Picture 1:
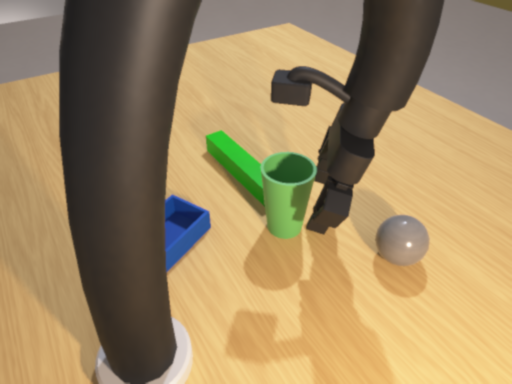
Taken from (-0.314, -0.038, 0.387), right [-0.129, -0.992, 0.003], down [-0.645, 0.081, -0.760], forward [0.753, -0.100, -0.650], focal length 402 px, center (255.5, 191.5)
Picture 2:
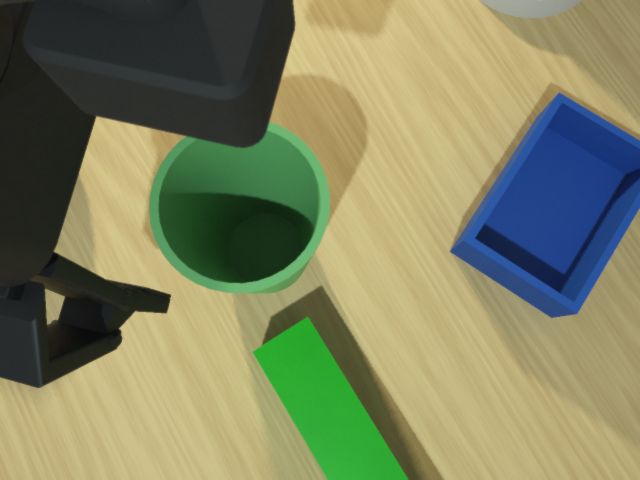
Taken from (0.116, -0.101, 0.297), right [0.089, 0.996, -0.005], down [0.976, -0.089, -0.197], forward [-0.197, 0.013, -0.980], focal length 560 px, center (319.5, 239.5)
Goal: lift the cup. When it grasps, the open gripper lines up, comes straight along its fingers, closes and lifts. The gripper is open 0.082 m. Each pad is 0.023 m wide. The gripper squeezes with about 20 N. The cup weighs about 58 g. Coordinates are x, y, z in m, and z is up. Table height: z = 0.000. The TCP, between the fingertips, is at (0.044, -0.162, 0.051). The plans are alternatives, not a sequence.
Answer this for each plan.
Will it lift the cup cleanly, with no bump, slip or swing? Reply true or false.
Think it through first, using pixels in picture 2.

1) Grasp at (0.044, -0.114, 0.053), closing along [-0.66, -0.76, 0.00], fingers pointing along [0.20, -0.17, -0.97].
Open fingertips: (208, 142) and (354, 245)
Their height above the table: 0.053 m
Way in: clear.
The fingers overlap it by 0.047 m from their tips.
Width at the pads: 0.053 m
Once gripped, the pads press on it about 5° from head-on.
Weight: about 58 g
Center of mass: (255, 231)
The pads can hold that.
Answer: true

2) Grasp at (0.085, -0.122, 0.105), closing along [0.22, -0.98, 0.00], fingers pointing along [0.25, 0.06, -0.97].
Open fingertips: (138, 301) and (365, 229)
Their height above the table: 0.105 m
Way in: clear.
Between the pads: nothing. They close 0.003 m short of it.
Answer: false
